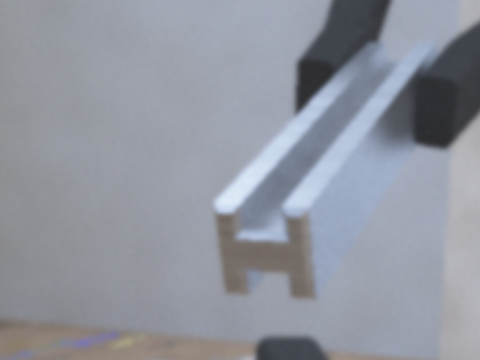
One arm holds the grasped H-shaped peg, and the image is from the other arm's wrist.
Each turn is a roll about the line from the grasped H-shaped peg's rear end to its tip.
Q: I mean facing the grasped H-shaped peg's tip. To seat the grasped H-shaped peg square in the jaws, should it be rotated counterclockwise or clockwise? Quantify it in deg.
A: 7° clockwise
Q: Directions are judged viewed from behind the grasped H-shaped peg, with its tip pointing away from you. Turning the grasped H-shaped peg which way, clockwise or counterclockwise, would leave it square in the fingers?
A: counterclockwise
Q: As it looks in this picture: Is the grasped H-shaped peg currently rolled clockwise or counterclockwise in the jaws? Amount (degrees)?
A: 7° counterclockwise
